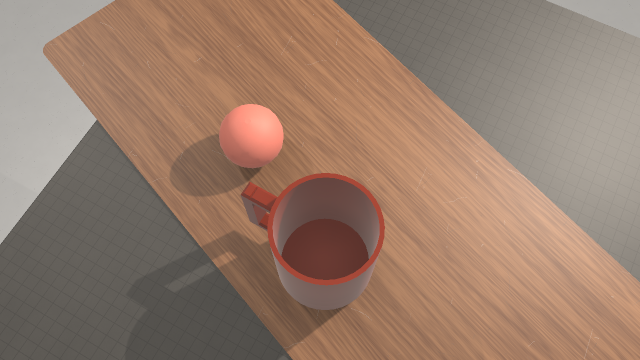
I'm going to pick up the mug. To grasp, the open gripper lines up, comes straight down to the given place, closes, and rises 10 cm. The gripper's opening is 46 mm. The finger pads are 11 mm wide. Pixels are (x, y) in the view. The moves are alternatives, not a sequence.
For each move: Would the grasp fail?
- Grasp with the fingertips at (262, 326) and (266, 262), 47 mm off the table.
Yes.
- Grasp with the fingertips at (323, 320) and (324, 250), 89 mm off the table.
No.
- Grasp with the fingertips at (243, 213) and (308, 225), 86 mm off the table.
No.
